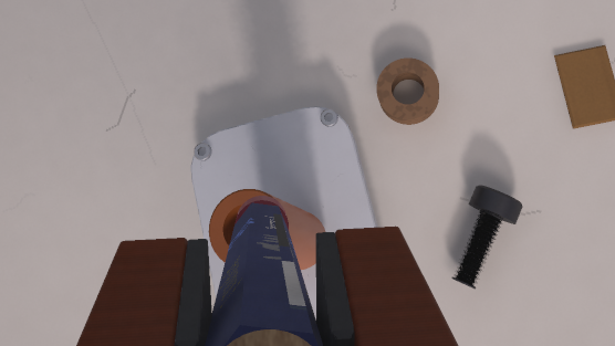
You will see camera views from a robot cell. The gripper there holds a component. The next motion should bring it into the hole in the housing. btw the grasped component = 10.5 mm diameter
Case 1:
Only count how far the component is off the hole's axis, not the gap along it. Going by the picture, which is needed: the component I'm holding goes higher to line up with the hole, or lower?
lower
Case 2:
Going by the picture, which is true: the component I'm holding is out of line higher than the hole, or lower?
higher
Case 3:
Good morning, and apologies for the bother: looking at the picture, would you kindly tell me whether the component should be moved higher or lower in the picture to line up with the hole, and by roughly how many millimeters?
Lower, by 1.2 mm
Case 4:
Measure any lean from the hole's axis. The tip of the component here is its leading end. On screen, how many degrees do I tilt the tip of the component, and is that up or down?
9.0°, down
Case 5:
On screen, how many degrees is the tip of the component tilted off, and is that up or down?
9.0°, up
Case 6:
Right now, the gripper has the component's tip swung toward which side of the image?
Left
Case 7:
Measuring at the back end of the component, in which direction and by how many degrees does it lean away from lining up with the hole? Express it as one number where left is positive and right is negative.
-11.6°
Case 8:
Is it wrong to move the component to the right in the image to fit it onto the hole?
Yes
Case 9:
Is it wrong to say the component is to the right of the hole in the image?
No
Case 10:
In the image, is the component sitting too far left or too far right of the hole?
Right
